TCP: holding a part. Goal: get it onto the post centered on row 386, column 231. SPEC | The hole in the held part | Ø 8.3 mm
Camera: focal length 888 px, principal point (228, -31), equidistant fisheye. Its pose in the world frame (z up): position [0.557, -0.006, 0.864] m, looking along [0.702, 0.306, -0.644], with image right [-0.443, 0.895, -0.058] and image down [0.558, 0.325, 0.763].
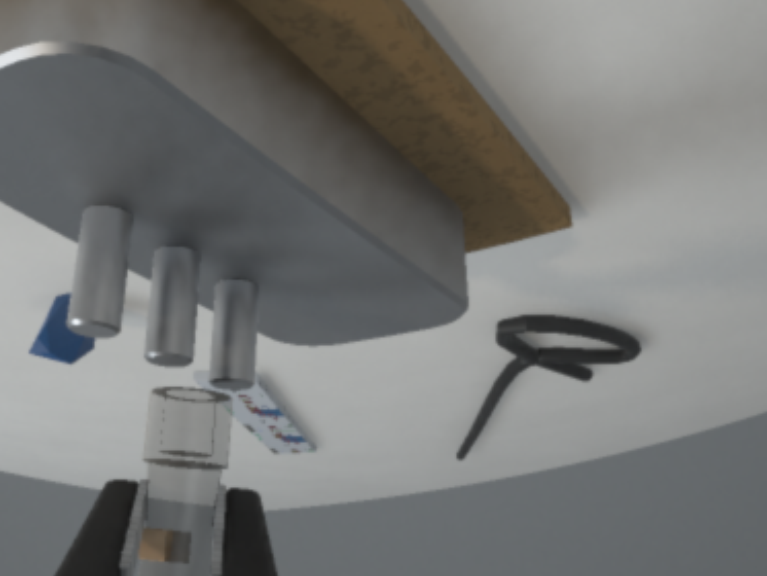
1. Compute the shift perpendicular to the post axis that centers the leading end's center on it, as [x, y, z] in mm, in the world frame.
[1.2, 7.7, 0.0]
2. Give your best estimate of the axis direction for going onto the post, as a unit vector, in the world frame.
[0.00, 0.00, -1.00]
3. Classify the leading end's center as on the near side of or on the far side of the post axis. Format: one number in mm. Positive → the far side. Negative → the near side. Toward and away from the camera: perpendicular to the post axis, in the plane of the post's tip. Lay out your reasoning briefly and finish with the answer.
Leading end at (191, 394), post at (231, 386)
Gap along the axis ≈ 3.0 mm
Pushed straight on, it lands at (192, 377)
Its miss has a component of 5.8 px to the near side
Scale that way ≈ 1.36 px/mm
Offset = 5.8 / 1.36 = 4.3 mm
So: -4.3
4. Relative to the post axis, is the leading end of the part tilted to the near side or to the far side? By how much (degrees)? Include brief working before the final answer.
If it were straight, the part would be seen about 78° from end-on
It's seen about 80° from end-on
Its back end leans 80 - 78 = 2° to the far side, so its leading end points to the near side
So: near side, 2°
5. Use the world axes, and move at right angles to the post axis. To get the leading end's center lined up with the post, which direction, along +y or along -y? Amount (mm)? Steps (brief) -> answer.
Move right ≈ 6.5 mm, along [-0.42, 0.91, 0.00]
Move to the far side ≈ 4.3 mm, along [0.91, 0.42, 0.00]
y: 6.5 × 0.91 + 4.3 × 0.42 = 7.7 mm
So: +y, 7.7 mm
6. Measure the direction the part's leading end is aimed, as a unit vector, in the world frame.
[-0.04, -0.01, -1.00]
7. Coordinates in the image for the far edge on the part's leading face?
(191, 401)
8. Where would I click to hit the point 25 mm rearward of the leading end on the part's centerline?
(177, 543)
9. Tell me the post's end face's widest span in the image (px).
40 px
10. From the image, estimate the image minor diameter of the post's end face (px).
9 px
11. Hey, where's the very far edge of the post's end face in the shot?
(230, 390)
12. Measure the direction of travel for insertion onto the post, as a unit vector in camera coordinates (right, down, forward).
[0.06, -0.76, 0.64]
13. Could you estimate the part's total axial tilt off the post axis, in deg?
2°
